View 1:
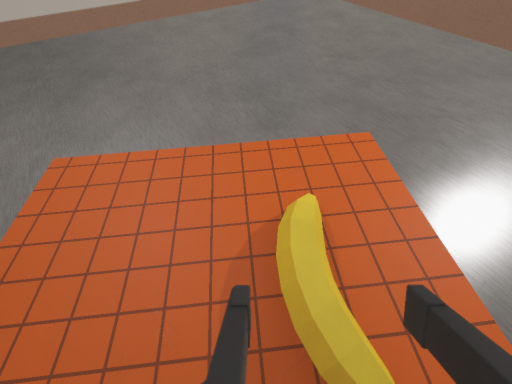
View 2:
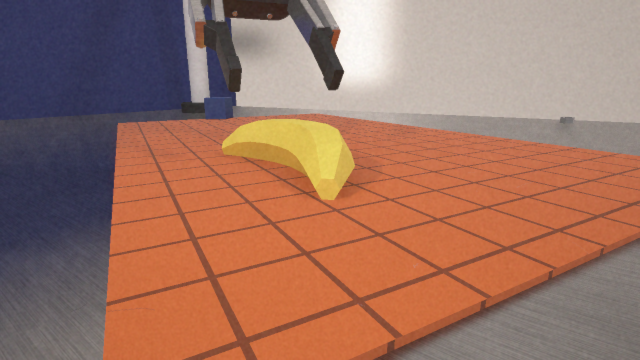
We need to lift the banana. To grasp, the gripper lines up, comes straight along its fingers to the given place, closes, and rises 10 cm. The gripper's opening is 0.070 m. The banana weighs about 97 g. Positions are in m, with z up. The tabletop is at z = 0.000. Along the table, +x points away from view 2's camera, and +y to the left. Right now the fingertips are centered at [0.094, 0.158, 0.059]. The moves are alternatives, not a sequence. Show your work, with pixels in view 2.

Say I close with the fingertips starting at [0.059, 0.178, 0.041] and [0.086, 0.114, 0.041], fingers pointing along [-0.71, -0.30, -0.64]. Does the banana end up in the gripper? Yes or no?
Open fingertips: [254, 108] and [349, 105]
Their height above the table: 0.041 m
Way in: clear.
Between the pads: nothing. They close 0.005 m to the side of it.
Answer: No

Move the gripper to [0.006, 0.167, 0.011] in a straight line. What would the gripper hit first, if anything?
Path of the gripper's tip: [288, 80] to [261, 171]
Height above the table: 0.059 m to 0.011 m
After 0.055 m, a finger hits the banana at [323, 130].
Answer: The banana

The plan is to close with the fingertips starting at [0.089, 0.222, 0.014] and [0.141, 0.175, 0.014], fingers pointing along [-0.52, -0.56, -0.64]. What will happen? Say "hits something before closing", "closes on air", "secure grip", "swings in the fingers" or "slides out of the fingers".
Open fingertips: [206, 142] and [276, 133]
Their height above the table: 0.014 m
Way in: clear.
The fingers overlap it by 0.010 m from their tips.
They meet a corner or a slope.
That's too steep for friction to hold.
Answer: slides out of the fingers

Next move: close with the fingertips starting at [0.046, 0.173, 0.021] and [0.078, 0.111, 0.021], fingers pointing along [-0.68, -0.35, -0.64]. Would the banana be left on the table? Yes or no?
Open fingertips: [261, 141] and [354, 134]
Their height above the table: 0.021 m
Way in: clear.
The fingers overlap it by 0.026 m from their tips.
Width at the pads: 0.035 m
Once gripped, the pads press on it head-on.
Weight: about 97 g
Center of mass: [292, 146]
The pads can hold that.
Answer: No

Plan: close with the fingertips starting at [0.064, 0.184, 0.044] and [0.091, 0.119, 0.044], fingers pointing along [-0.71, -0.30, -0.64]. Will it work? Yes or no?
Open fingertips: [247, 103] and [341, 100]
Their height above the table: 0.044 m
Way in: clear.
Between the pads: nothing. They close 0.009 m to the side of it.
Answer: No

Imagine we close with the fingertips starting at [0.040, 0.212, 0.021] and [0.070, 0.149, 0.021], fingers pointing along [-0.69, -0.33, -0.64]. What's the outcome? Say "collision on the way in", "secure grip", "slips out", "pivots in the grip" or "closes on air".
Open fingertips: [196, 144] and [300, 136]
Their height above the table: 0.021 m
Way in: a finger hits the banana at [288, 119].
Answer: collision on the way in
